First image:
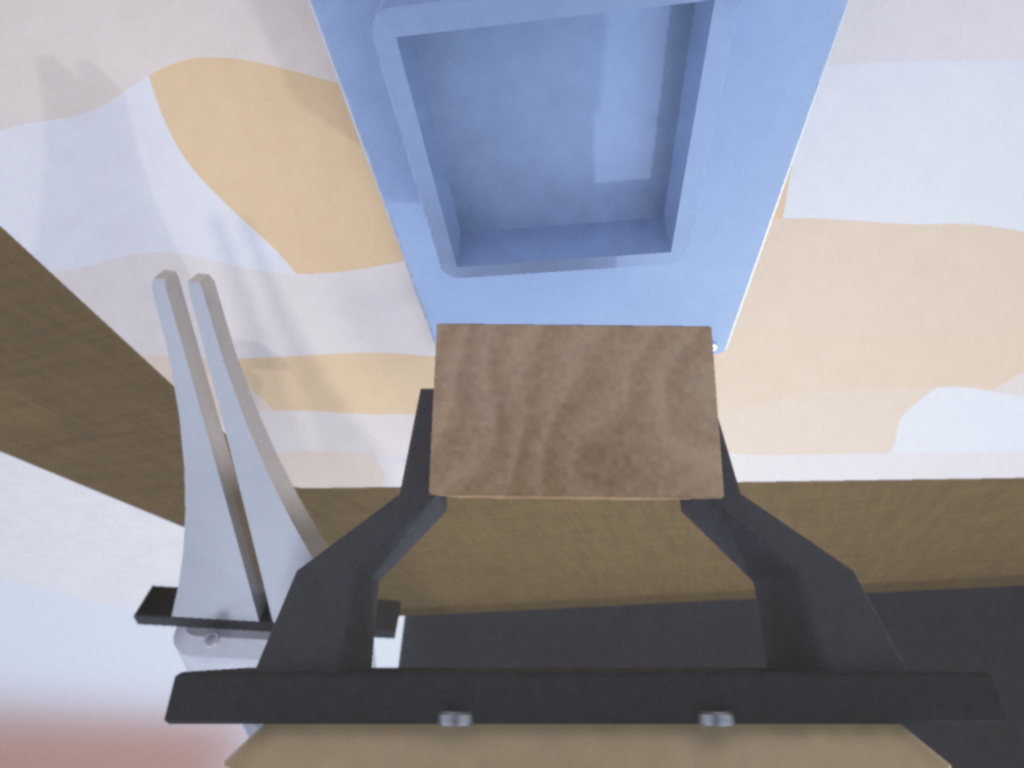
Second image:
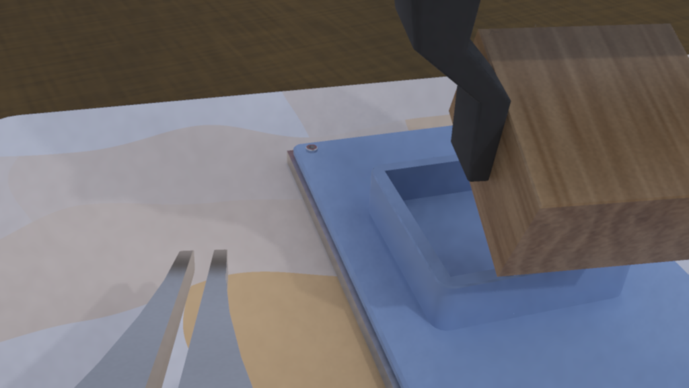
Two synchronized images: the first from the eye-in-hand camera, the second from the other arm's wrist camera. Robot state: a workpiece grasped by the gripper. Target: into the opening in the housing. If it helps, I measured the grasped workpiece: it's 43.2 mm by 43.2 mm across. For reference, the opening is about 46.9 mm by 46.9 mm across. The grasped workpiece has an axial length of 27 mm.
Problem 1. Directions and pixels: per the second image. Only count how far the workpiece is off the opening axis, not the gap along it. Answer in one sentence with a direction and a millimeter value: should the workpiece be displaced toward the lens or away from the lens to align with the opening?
It should be displaced 22.0 mm away from the lens.

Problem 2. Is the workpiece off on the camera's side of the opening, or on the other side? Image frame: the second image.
the camera's side

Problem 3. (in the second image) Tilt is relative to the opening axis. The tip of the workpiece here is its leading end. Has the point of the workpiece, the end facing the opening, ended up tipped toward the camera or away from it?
Away from it

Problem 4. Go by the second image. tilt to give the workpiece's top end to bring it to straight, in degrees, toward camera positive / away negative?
-19°

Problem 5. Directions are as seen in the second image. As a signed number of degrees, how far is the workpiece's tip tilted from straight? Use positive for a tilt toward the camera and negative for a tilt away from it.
-19°

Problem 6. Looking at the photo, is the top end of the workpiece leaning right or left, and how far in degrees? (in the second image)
Right, 11°

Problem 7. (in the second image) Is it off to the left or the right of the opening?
right

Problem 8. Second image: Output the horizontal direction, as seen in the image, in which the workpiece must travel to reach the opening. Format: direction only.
left

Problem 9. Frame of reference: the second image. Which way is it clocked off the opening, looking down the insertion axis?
Clockwise

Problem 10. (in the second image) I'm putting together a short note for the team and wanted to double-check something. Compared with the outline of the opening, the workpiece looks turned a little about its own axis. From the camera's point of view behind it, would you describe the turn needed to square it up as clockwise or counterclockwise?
Counterclockwise

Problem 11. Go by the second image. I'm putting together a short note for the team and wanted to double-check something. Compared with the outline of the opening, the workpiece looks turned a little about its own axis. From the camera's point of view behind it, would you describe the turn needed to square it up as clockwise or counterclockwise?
Counterclockwise
